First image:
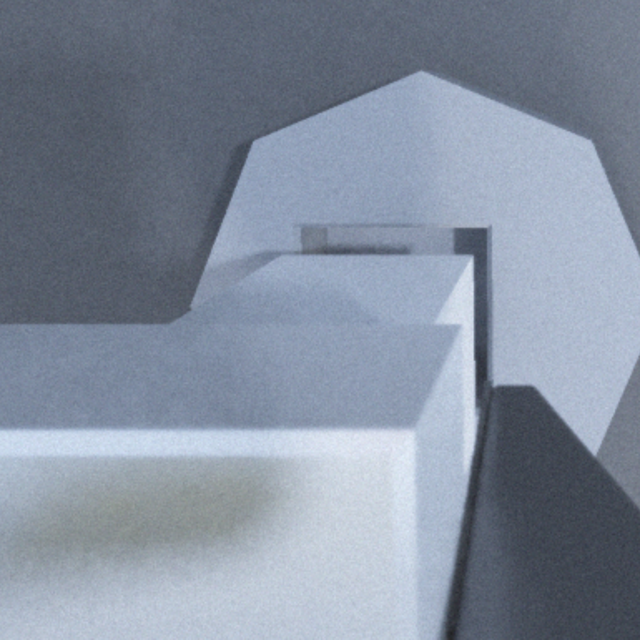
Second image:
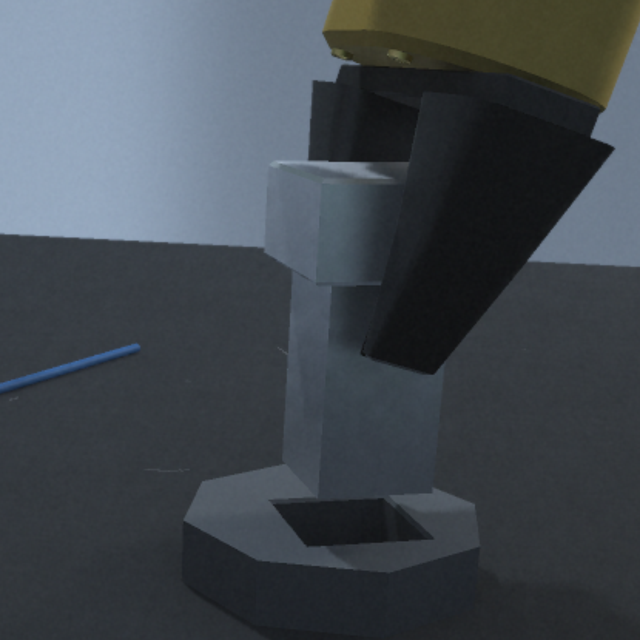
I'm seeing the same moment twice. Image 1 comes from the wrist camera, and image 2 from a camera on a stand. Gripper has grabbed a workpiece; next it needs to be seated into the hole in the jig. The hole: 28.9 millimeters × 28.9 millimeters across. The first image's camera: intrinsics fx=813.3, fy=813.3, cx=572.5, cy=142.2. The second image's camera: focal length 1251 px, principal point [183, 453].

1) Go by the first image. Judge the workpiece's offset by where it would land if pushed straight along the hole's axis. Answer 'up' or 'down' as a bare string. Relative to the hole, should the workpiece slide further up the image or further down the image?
up
